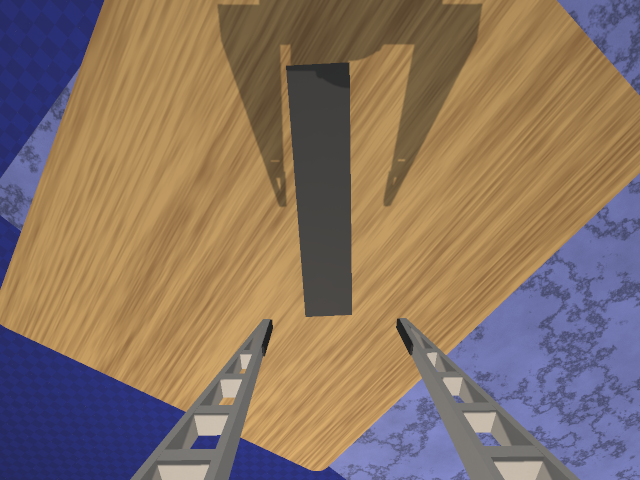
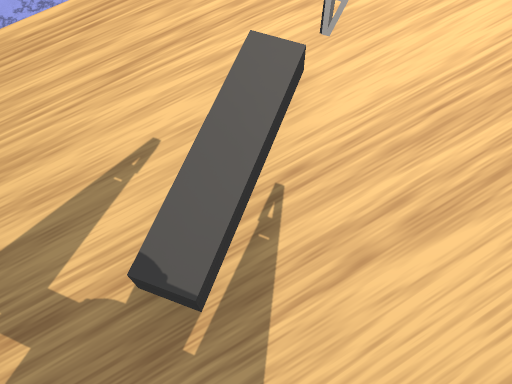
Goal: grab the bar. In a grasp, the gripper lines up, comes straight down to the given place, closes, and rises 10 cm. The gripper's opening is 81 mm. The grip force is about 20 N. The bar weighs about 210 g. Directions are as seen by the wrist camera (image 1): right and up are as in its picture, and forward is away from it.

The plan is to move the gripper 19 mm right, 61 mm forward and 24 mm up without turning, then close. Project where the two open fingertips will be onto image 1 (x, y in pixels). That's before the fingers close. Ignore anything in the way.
(307, 273) and (395, 273)

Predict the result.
A finger hits the bar on the way in.

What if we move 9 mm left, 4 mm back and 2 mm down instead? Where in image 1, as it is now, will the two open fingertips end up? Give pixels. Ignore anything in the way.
(258, 329) and (384, 328)

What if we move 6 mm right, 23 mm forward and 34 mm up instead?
(287, 267) and (394, 266)

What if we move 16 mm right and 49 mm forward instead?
(302, 303) and (396, 302)

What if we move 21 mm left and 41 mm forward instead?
(257, 305) and (354, 305)
